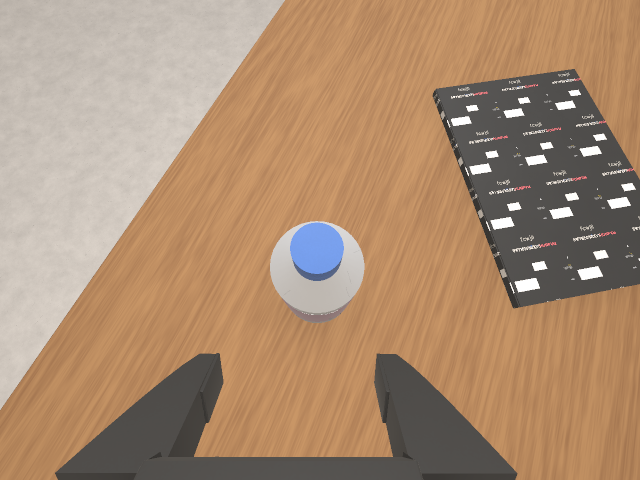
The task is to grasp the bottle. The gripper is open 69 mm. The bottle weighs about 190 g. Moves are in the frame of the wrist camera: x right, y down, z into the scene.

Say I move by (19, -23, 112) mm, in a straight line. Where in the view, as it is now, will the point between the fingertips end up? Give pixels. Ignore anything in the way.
(332, 282)

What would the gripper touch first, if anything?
The bottle

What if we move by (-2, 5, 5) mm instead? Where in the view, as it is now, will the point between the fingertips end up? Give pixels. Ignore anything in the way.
(294, 375)

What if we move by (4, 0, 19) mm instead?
(308, 352)

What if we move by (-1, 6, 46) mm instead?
(302, 345)

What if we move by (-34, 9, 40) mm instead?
(245, 355)

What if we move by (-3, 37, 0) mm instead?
(291, 450)

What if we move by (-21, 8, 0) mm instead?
(252, 385)

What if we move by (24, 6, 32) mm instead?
(345, 353)
